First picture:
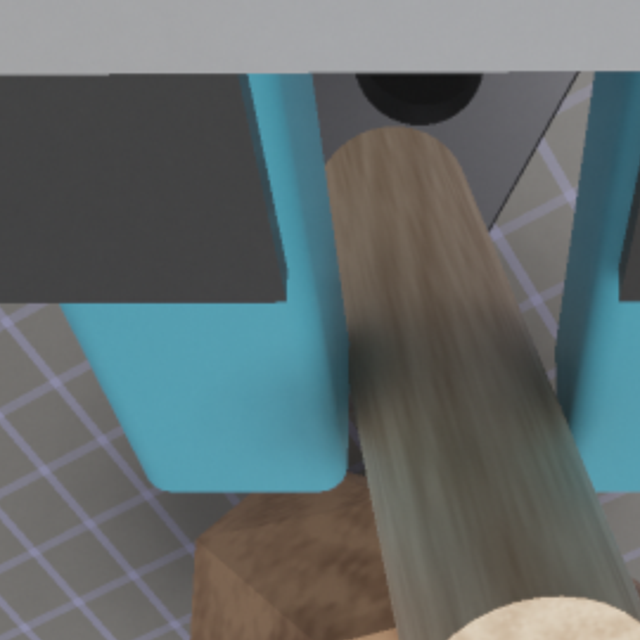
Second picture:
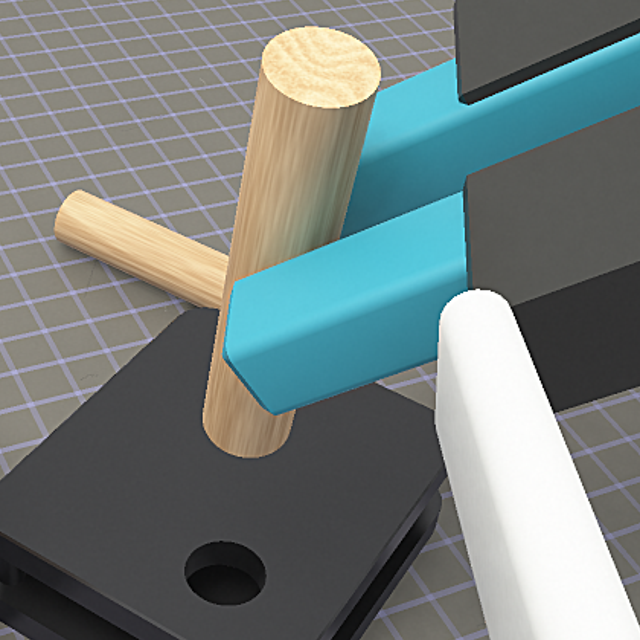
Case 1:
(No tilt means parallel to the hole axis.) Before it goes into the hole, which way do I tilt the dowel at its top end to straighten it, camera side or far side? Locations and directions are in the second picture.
Far side

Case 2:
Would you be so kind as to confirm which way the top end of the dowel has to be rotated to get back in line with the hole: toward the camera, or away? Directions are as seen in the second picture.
Away

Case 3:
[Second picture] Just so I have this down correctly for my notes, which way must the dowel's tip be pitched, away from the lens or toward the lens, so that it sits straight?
Toward

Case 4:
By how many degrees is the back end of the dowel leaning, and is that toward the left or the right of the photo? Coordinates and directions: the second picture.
2°, toward the right.

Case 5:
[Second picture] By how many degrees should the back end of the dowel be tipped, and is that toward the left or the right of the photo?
2°, toward the left.

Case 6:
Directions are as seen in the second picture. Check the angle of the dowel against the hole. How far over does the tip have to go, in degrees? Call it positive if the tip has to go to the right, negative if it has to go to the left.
+2°
